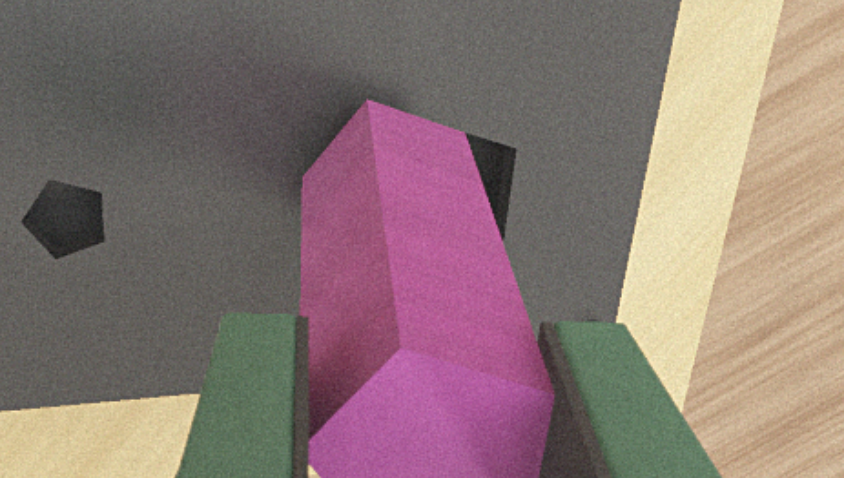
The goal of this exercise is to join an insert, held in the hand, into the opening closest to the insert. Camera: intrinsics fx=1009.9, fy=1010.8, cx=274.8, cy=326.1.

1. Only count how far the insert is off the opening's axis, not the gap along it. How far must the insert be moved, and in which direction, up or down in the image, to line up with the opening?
7.8 mm down
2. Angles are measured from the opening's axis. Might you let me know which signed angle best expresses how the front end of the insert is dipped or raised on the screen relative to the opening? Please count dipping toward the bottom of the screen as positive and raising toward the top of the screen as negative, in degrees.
-5°
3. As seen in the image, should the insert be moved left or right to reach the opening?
Right
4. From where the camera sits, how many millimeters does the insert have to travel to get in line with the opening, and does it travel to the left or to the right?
14.3 mm, to the right
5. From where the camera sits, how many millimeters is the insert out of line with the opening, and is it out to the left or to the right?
14.3 mm, to the left
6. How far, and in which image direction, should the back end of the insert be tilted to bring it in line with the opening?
14° to the right
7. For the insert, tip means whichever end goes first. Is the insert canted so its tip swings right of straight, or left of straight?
Right
